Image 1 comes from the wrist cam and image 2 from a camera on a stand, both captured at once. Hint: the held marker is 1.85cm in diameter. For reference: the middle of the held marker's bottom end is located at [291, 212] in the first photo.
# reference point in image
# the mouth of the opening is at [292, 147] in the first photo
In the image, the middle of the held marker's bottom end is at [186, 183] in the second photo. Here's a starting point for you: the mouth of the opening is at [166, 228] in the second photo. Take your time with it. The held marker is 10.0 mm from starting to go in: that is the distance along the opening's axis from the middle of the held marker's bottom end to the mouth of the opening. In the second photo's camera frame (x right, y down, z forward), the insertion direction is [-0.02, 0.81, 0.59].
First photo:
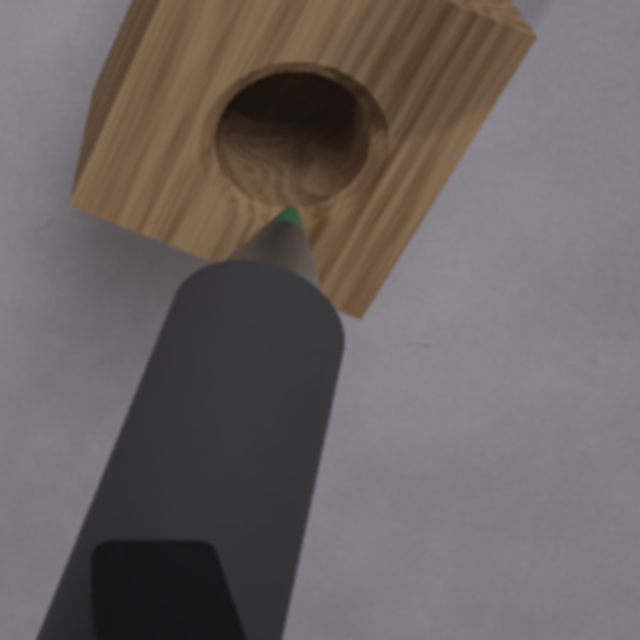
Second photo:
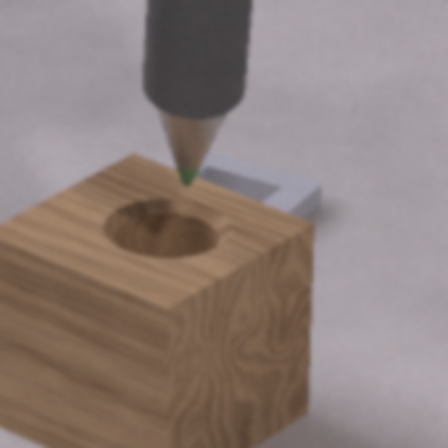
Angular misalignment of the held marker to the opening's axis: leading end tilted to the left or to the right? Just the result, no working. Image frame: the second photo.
left

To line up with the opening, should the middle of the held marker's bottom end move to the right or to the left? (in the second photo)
left

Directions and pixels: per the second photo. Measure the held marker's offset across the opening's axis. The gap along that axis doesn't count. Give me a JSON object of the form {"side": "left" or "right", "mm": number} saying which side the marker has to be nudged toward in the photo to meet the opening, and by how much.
{"side": "left", "mm": 3.6}

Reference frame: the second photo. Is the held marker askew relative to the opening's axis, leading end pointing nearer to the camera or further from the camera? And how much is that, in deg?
14.1° further

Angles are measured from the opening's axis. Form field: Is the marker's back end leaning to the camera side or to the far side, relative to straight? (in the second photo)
The back end leans 14.1° to the camera side.

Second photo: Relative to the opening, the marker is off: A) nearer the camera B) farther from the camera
A

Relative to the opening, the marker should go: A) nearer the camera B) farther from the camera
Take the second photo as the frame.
B
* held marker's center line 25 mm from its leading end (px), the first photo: [251, 342]
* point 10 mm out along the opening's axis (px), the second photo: [167, 179]
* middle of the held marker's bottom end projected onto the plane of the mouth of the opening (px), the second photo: [186, 232]
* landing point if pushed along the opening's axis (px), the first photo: [286, 175]

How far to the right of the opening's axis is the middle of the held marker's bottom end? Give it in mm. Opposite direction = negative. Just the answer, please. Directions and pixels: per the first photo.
-1.3
